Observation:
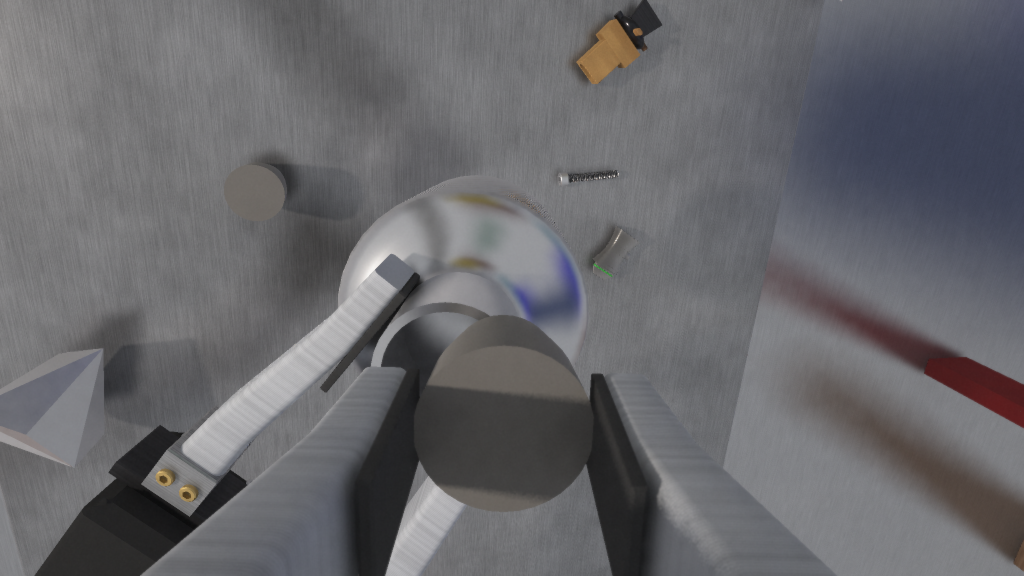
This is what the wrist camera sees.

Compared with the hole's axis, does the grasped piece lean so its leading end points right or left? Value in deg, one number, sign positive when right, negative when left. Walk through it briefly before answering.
Leading end at (503, 366)
30 mm back along its center line: (503, 426)
If it were straight, that would be at (501, 426)
The difference has a component of 2.4 px right
At about 5.46 px/mm, that's 2.4 / 5.46 = 0.4 mm
Its tail end leans asin(0.4 / 30) = 1° that way, so its leading end points left
Answer: -1
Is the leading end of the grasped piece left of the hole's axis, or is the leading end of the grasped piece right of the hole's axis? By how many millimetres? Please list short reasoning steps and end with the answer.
Leading end at (503, 366), hole at (447, 375)
Gap along the axis ≈ 1.3 mm
Pushed straight in, it lands at (503, 364)
Its miss has a component of 53.8 px right
Scale that way ≈ 4.25 px/mm
Offset = 53.8 / 4.25 = 12.7 mm
Answer: Right, 12.7 mm
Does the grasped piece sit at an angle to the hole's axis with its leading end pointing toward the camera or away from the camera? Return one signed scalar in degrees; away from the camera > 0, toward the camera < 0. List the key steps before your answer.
If it were straight, the grasped piece would be seen about 21° from end-on
It's seen about 21° from end-on
Its tail end leans 21 - 21 = 0°
Answer: 0
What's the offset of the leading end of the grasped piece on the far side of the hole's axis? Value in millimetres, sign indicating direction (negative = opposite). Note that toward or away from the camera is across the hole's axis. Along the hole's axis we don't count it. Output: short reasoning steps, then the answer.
Leading end at (503, 366), hole at (447, 375)
Gap along the axis ≈ 1.3 mm
Pushed straight in, it lands at (503, 364)
Its miss has a component of 19.6 px toward the camera
Scale that way ≈ 3.98 px/mm
Offset = 19.6 / 3.98 = 4.9 mm
Answer: -4.9
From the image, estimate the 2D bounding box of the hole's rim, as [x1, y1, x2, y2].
[380, 312, 513, 436]
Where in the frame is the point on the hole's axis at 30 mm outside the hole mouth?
(430, 437)
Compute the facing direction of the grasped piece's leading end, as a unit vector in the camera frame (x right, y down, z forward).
[-0.02, -0.24, 0.97]
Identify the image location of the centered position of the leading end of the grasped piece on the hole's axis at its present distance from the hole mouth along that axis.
(446, 378)
